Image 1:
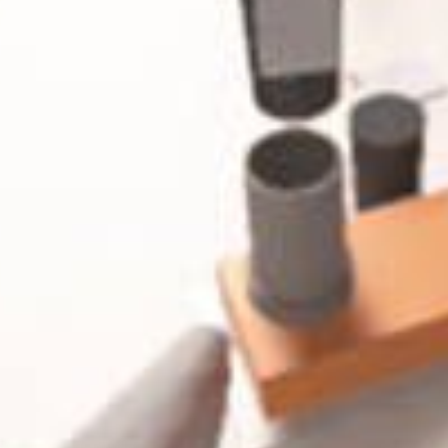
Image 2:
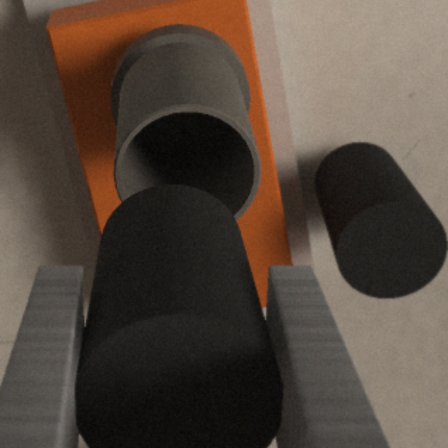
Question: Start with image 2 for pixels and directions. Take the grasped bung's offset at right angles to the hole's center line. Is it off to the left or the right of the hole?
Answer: left
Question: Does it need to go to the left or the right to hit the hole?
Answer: right
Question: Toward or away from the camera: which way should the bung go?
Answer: Toward the camera
